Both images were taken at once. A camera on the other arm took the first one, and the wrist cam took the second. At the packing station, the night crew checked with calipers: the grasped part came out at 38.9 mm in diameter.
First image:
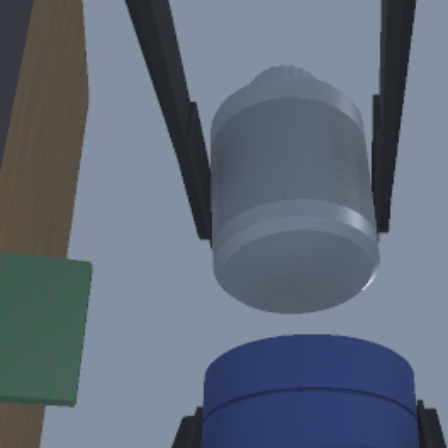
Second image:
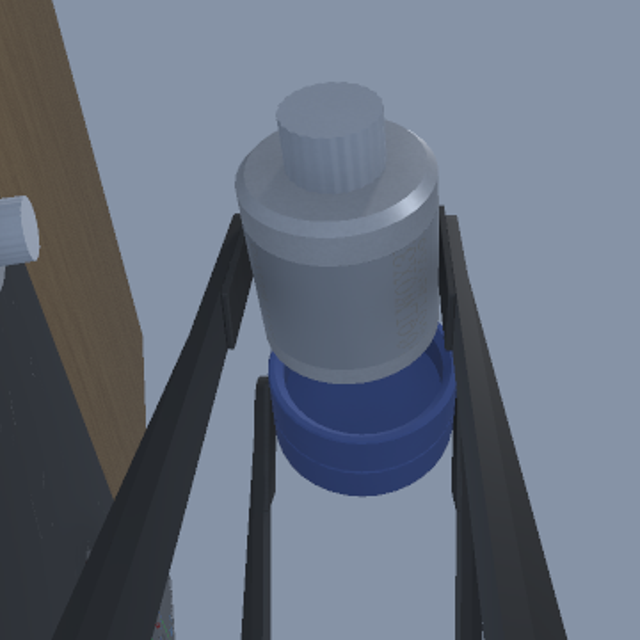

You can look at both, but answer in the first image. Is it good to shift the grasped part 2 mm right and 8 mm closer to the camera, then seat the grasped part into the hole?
No. That move goes the wrong way. Tilt the grasped part's tail end 3.1 degrees right, pivoting on its leading end. Shift the grasped part 2 mm right and 8 mm farther from the camera. Then push it straight in.
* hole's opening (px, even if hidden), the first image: (309, 381)
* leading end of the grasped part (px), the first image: (297, 275)
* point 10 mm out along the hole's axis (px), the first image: (309, 342)
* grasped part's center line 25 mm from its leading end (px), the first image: (291, 189)
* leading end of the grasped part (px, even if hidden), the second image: (352, 320)
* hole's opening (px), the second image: (363, 360)
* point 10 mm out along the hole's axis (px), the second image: (363, 334)
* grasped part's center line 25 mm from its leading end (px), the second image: (343, 236)
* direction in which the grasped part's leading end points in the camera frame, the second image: [0.04, 0.77, 0.63]
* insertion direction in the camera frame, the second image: [-0.01, 0.76, 0.64]
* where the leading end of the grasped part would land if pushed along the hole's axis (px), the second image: (354, 385)
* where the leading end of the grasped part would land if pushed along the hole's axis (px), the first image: (298, 367)
